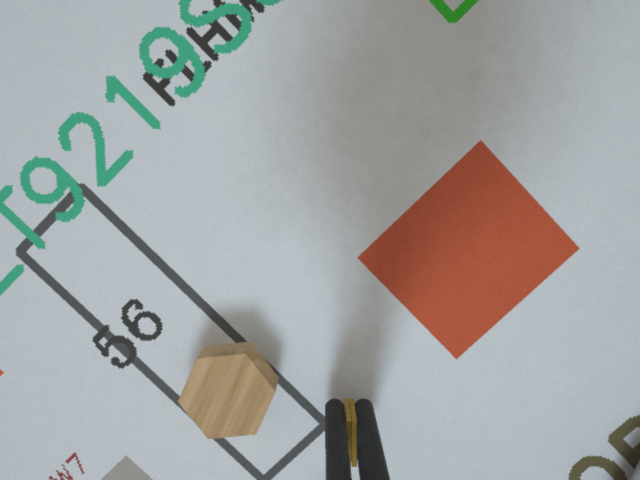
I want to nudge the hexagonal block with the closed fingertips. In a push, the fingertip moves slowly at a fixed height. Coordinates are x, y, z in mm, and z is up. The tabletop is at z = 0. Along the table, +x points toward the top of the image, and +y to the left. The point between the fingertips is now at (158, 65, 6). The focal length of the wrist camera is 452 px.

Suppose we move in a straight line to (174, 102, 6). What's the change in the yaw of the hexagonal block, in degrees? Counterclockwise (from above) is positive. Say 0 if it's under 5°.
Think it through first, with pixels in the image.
The push goes from (348, 419) to (249, 378).
In the image, it goes mostly left.
The center of mass is at (230, 389).
The push's line passes above the center of mass.
Pushing left, above the center of mass, turns it counterclockwise.
Answer: 30

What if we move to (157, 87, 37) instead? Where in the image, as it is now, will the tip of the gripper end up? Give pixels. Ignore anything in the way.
(284, 475)

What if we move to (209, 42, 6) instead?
(412, 288)
